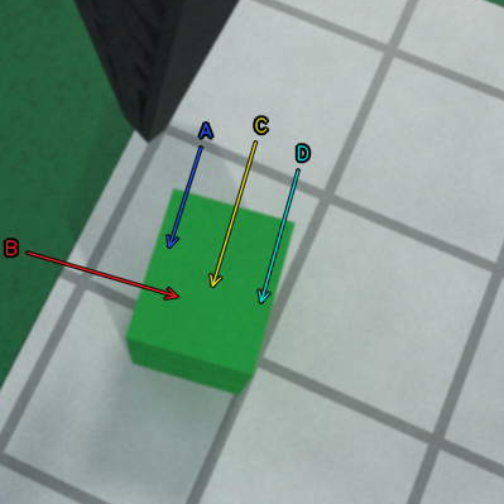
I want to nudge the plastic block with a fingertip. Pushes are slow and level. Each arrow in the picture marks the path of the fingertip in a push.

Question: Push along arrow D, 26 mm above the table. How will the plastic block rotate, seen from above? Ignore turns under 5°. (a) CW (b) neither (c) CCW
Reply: a
